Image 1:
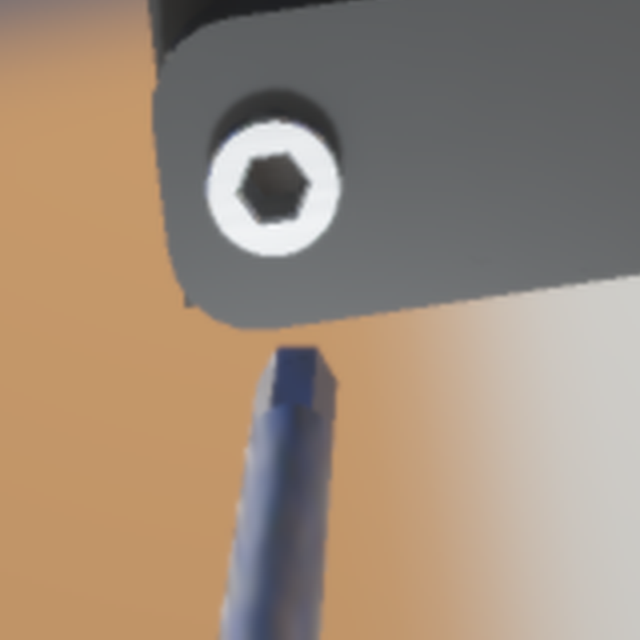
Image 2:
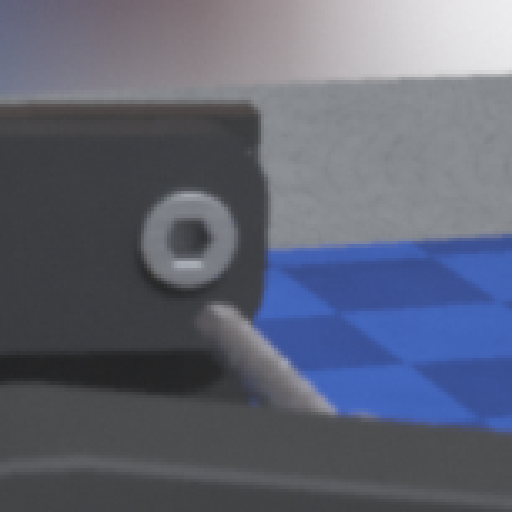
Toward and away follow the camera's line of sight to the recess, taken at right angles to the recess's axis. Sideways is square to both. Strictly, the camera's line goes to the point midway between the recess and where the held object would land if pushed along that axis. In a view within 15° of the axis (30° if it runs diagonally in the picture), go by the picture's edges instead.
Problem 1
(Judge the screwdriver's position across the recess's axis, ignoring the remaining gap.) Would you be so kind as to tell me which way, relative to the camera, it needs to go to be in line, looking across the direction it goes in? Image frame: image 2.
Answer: Away from the camera
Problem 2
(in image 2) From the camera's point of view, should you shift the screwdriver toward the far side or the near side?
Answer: The far side
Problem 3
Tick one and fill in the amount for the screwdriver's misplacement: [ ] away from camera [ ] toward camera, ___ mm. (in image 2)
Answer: Toward camera, 3 mm
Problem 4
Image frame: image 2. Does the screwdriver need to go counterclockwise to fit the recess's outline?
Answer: Yes
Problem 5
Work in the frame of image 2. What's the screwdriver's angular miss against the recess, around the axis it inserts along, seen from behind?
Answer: 8 degrees clockwise
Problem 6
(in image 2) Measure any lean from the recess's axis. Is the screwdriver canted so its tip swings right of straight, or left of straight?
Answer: Left
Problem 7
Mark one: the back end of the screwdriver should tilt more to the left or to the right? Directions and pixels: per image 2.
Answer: left
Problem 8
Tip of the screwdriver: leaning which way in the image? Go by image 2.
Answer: Left
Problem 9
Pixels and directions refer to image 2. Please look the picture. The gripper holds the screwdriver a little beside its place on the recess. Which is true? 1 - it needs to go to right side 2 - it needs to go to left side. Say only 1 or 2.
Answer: 1
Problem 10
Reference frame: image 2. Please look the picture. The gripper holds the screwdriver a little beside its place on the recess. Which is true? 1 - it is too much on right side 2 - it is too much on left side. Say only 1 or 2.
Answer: 2
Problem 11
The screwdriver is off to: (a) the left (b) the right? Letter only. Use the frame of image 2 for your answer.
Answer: a
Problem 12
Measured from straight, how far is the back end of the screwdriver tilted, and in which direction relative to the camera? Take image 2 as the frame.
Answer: 3°, toward the camera
